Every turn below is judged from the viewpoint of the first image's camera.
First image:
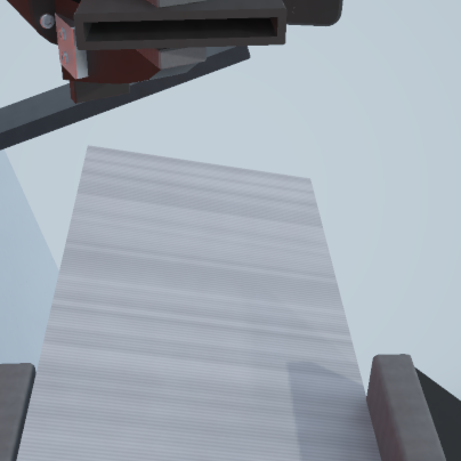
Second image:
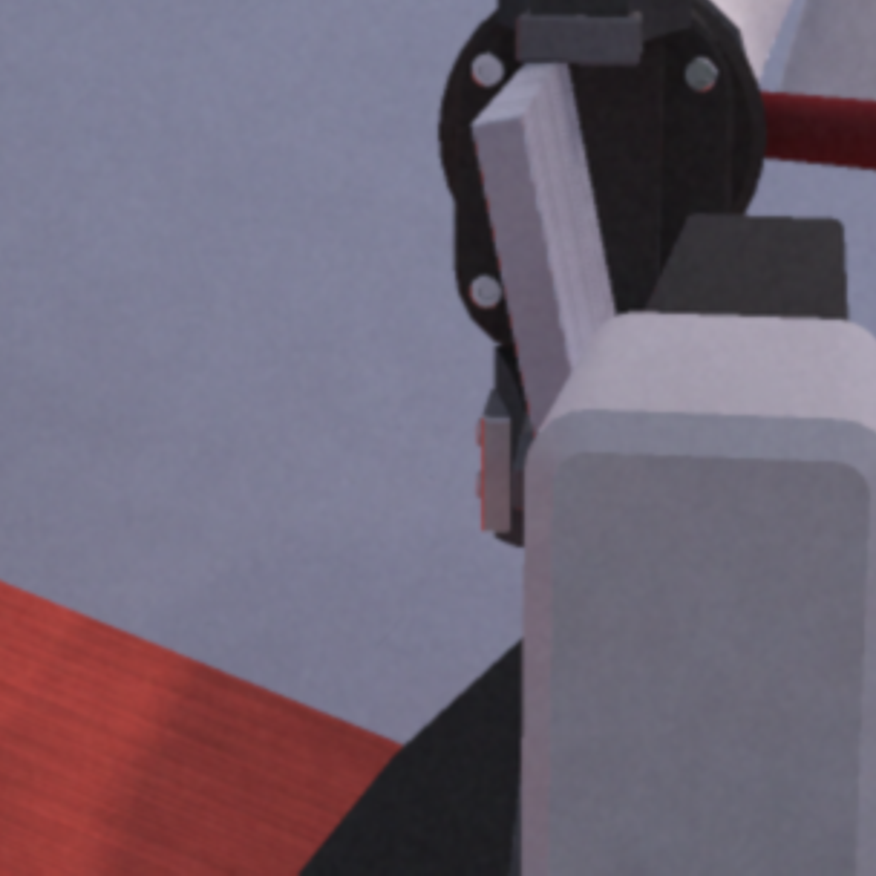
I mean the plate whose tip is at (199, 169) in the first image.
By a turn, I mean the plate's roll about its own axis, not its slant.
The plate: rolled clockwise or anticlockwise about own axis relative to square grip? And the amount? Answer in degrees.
clockwise, 12 degrees

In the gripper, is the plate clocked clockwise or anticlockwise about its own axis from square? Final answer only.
clockwise

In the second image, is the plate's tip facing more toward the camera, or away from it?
toward
